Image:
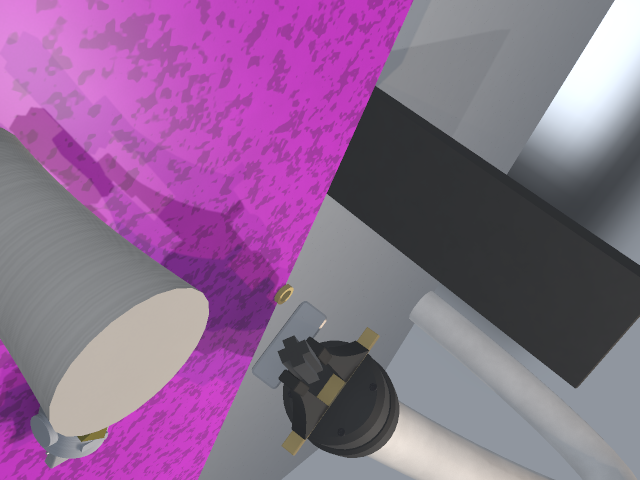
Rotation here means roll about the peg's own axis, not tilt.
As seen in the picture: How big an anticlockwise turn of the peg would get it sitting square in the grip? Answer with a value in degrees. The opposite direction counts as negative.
+31
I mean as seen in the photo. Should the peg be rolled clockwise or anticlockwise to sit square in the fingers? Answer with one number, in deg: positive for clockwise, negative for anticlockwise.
-31
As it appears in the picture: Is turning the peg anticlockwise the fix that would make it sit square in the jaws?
Yes
